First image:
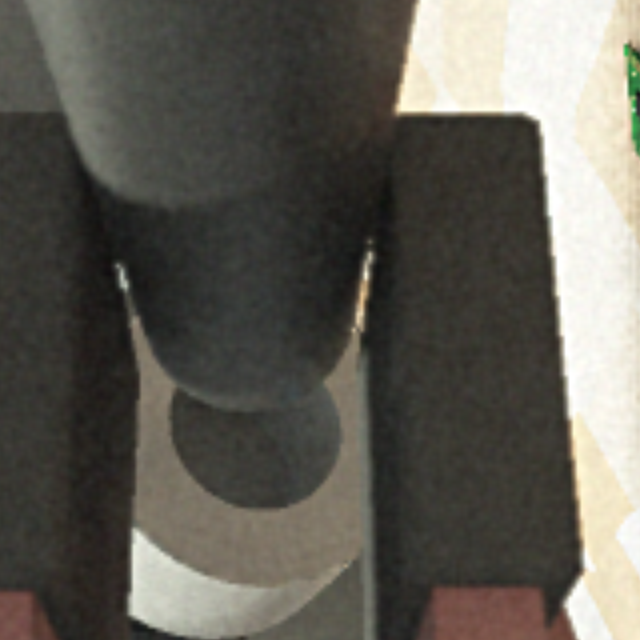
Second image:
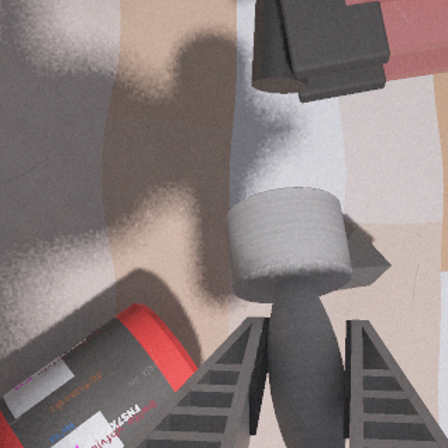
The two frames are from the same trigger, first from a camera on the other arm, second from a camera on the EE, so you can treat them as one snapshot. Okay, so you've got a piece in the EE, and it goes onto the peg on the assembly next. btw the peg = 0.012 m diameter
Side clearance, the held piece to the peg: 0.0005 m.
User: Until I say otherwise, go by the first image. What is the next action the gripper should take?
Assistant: Tilt the piece's back end 16° to the right and 11° toward the top of the picture, pivoting on its leading end. Move the piece 1.9 mm toward the top of the picture. Then slide it straight on.

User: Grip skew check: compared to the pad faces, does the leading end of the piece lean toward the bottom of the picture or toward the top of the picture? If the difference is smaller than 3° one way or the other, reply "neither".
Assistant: up
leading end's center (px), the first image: (256, 424)
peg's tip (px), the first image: (248, 305)
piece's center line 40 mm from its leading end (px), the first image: (146, 574)
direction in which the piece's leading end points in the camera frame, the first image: [0.30, -0.44, -0.85]
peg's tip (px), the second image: (279, 86)
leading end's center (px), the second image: (283, 212)
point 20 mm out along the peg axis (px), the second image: (275, 178)
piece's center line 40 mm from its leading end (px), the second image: (311, 408)
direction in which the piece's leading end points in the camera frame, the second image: [-0.15, -0.88, 0.46]
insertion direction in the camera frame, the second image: [0.03, -0.98, 0.20]
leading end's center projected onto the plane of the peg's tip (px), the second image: (288, 86)
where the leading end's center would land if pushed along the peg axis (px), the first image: (250, 338)
